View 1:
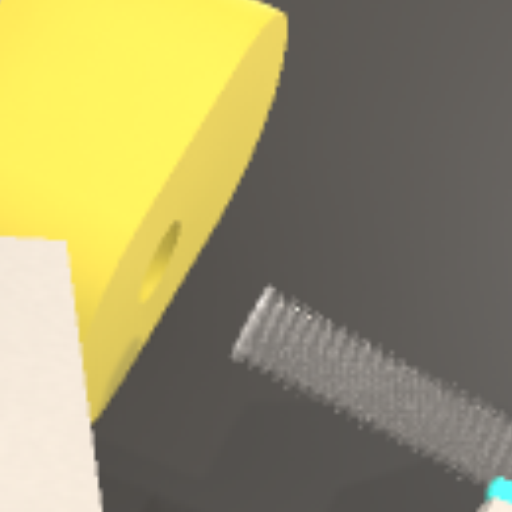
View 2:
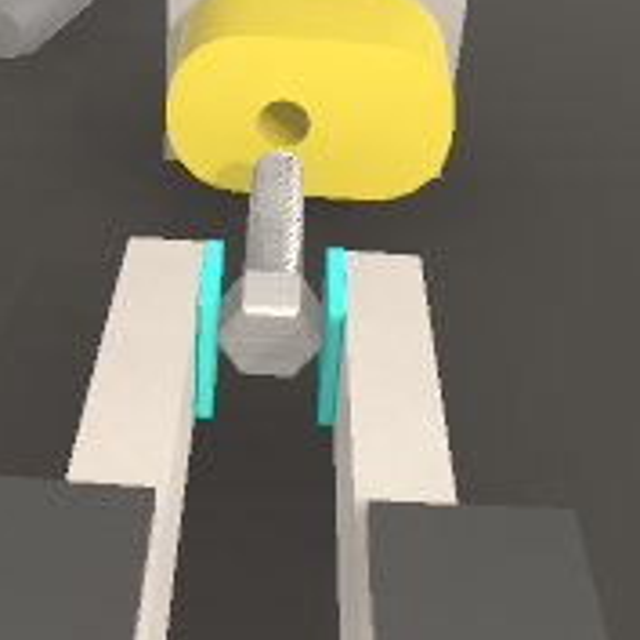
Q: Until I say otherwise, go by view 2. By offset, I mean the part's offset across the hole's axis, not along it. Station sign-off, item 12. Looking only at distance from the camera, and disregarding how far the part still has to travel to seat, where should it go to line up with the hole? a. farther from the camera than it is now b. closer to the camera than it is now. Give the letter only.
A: b
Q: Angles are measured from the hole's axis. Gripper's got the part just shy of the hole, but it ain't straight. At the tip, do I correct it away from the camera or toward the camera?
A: Away
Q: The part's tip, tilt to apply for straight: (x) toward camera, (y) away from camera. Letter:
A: y
